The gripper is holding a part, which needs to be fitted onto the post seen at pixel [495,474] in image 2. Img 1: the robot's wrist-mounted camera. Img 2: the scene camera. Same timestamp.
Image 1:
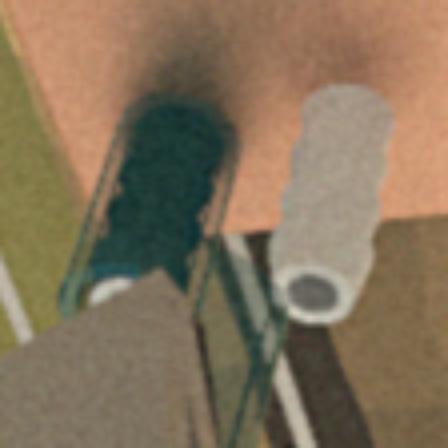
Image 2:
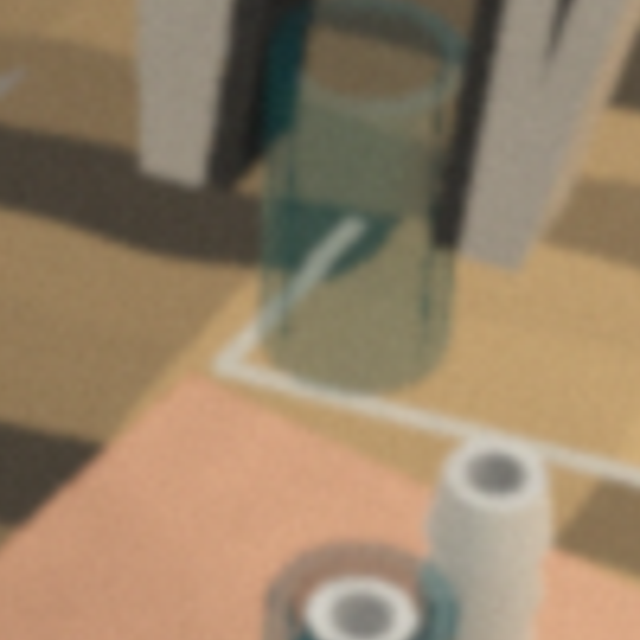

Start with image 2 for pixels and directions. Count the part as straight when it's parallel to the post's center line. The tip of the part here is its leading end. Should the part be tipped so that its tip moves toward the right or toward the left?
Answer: Its tip should move toward the left.
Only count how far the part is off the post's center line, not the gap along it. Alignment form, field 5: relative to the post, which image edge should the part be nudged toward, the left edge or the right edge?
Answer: Right edge
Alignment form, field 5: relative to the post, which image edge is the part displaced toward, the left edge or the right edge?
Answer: Left edge
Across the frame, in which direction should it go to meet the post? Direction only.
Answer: right
